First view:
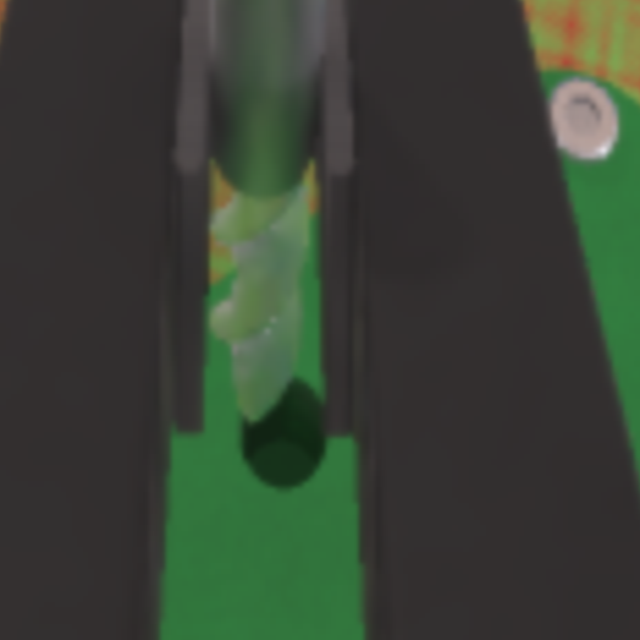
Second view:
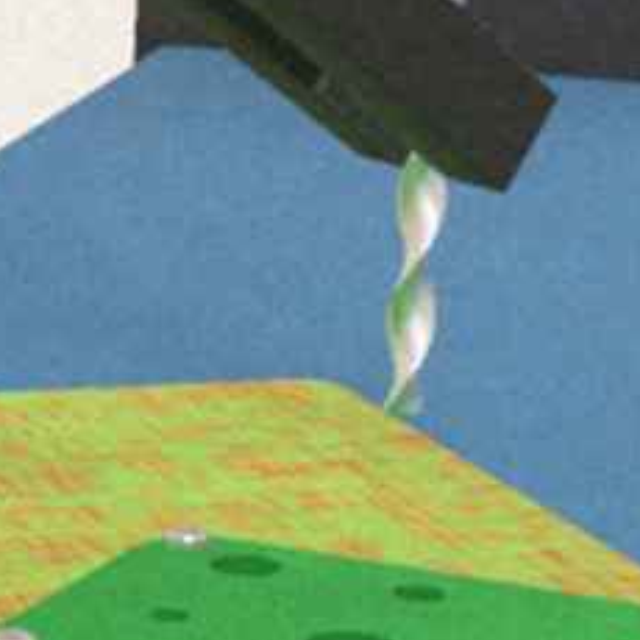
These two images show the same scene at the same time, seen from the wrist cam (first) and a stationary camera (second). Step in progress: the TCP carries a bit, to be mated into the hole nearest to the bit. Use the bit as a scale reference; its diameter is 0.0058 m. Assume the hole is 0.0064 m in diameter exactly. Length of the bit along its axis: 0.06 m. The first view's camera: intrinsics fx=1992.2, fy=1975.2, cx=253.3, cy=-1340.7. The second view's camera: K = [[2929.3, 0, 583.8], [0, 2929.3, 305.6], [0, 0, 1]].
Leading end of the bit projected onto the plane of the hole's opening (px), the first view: (253, 476)
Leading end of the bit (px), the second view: (403, 411)
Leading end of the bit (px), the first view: (254, 365)
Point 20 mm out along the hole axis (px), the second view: (429, 432)
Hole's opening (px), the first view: (283, 430)
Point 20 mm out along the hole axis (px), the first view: (286, 330)
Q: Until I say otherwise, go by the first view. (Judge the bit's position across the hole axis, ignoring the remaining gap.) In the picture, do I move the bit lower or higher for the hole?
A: Move it higher in the picture.
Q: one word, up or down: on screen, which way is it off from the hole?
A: down
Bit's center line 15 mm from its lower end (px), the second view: (413, 287)
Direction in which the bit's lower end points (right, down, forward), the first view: [-0.01, 0.84, 0.54]
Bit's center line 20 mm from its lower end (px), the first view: (259, 238)
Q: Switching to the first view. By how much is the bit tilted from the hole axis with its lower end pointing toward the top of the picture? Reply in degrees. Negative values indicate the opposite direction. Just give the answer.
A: -1
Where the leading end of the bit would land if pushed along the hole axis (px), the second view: (391, 592)
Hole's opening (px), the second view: (418, 593)
